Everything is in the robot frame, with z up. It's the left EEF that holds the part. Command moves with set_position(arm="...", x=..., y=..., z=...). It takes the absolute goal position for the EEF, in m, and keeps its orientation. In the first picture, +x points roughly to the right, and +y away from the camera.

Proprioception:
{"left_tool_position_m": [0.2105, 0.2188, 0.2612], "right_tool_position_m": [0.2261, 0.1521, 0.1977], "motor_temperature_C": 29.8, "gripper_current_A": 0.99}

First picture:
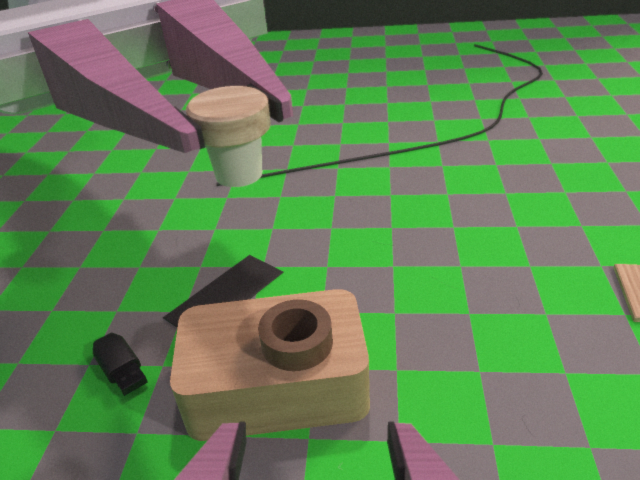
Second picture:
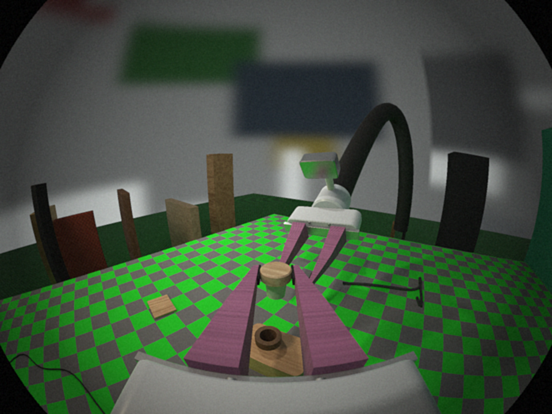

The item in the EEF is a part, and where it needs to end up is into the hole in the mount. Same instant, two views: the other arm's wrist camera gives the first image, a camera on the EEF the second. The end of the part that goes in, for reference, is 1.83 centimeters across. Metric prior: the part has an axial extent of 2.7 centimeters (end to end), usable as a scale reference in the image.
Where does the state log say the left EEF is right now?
[0.2105, 0.2188, 0.2612]
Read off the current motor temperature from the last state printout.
29.8 C
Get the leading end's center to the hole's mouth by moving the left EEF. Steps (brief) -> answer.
Now at [0.2105, 0.2188, 0.2612]
Move by [0.0121, -0.0032, -0.0704]
x: 0.2105 + 0.0121 = 0.2226
y: 0.2188 - 0.0032 = 0.2156
z: 0.2612 - 0.0704 = 0.1908
Answer: set_position(arm="left", x=0.2226, y=0.2156, z=0.1908)
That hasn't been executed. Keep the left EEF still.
set_position(arm="left", x=0.2105, y=0.2188, z=0.2612)
